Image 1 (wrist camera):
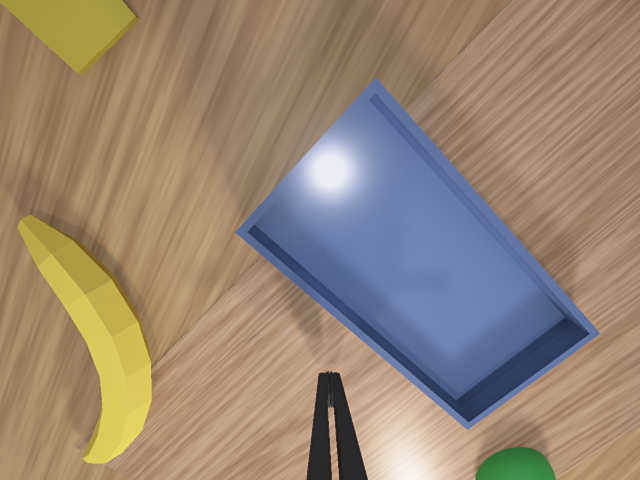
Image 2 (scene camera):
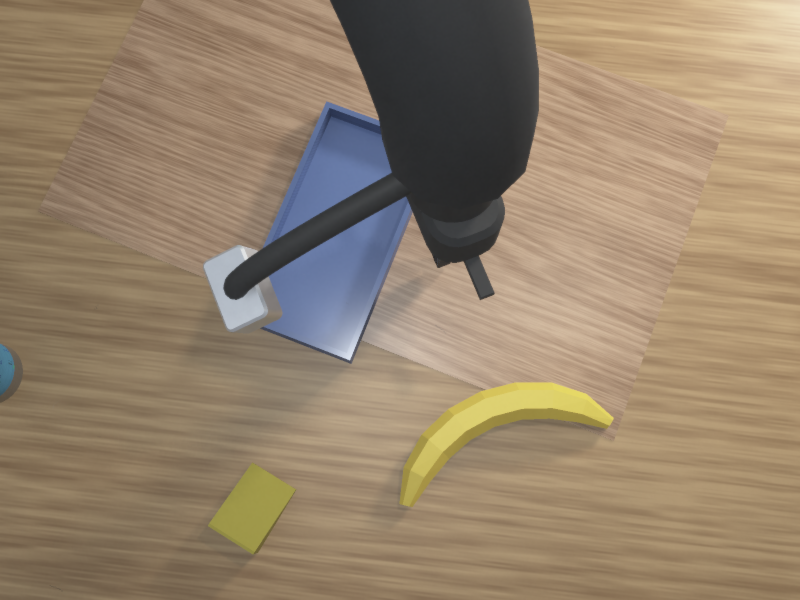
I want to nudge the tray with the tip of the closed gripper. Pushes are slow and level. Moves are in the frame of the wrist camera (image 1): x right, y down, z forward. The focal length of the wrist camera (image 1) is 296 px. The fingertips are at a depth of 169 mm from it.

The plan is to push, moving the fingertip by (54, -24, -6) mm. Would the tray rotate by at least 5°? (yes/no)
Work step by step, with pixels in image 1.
The push goes from (328, 378) to (427, 339).
In image 1, it goes mostly right.
The center of mass is at (420, 275). Projected to the push's height, it's at (424, 280).
The push's line passes below the center of mass.
Pushing right, below the center of mass, turns it counterclockwise.
Answer: yes
